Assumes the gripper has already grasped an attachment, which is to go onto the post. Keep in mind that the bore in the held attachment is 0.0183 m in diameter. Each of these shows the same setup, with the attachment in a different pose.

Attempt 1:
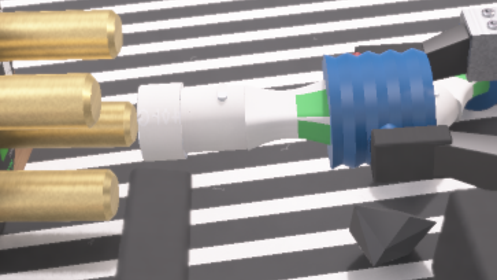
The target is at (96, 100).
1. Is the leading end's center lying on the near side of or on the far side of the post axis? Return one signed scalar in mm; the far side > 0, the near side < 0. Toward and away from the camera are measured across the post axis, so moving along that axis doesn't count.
-2.9
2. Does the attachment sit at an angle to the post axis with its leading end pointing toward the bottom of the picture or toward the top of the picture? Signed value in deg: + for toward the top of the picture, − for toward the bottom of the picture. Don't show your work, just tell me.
-2.5
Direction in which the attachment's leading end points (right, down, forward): [-1.00, 0.06, 0.01]
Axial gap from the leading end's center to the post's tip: 15.5 mm

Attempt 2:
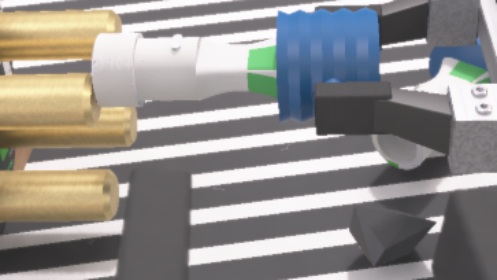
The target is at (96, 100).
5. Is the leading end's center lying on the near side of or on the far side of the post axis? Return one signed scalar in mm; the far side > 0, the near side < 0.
5.2
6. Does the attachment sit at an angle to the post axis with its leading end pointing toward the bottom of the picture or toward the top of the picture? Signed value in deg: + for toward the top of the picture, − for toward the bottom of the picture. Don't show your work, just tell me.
0.0
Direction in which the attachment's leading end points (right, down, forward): [-1.00, 0.02, 0.07]
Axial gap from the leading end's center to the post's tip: 0.5 mm

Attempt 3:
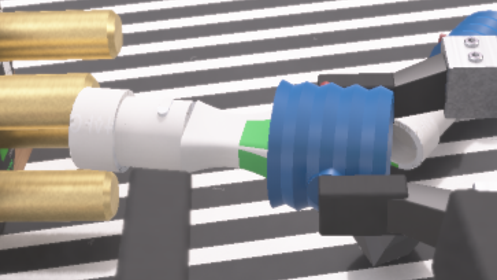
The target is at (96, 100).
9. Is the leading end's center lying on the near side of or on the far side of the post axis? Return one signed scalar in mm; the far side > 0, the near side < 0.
-22.7
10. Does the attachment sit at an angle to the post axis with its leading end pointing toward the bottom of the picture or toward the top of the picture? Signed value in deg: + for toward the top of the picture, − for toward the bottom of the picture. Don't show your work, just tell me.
5.2
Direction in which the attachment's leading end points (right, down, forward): [-0.98, -0.07, 0.18]
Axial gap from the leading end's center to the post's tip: 2.2 mm

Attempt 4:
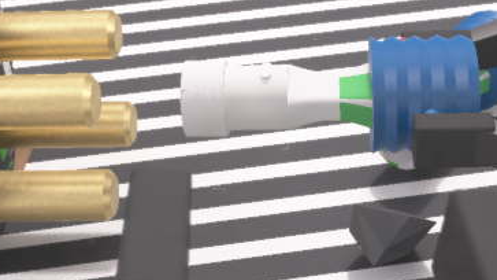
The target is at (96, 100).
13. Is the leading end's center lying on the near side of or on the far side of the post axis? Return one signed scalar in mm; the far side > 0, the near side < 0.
0.0
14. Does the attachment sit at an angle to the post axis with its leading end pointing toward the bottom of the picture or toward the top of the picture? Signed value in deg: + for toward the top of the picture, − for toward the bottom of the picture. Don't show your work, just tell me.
0.0
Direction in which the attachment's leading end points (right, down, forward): [-1.00, 0.02, 0.07]
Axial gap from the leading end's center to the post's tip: 28.9 mm

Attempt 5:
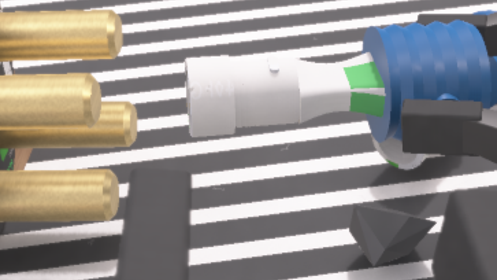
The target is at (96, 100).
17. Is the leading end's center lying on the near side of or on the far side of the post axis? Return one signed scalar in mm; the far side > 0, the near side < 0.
-12.7
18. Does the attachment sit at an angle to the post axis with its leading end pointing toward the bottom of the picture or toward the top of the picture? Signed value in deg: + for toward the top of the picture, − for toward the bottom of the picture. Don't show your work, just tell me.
-3.1
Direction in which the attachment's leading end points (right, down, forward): [-0.99, 0.07, -0.12]
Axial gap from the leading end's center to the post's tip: 31.4 mm

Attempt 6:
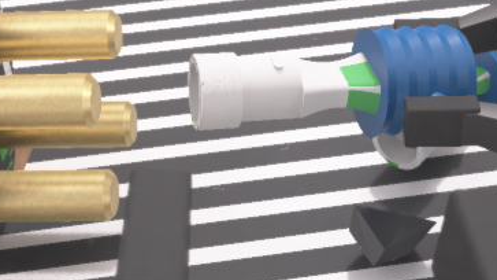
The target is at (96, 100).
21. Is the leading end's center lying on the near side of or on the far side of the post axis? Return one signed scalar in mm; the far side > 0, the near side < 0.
-1.4
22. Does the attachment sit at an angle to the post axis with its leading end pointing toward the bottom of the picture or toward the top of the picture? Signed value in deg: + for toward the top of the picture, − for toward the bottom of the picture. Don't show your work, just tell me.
-2.0
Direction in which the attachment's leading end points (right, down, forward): [-0.97, 0.05, -0.24]
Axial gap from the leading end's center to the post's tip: 31.6 mm

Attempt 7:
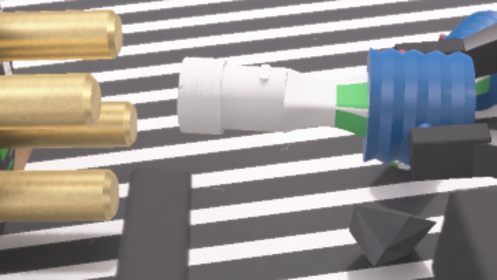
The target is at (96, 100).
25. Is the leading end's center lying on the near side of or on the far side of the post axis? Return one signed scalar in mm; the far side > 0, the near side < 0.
1.6
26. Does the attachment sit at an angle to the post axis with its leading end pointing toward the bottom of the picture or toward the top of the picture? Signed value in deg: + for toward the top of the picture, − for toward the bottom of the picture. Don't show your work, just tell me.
4.2
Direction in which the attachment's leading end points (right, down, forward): [-1.00, -0.05, 0.07]
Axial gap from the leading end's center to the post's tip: 27.8 mm

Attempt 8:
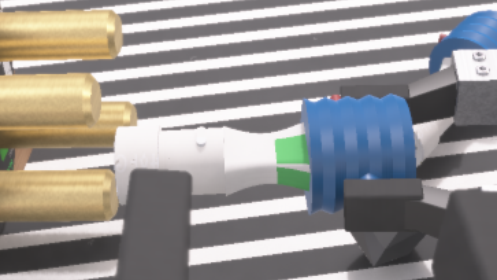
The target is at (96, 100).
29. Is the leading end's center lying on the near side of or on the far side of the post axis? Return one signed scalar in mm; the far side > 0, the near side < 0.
-6.6
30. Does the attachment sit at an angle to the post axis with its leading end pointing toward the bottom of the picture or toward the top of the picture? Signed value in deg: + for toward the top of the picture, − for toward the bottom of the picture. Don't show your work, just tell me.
-1.9
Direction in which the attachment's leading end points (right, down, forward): [-1.00, 0.05, -0.04]
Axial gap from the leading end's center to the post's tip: 8.9 mm
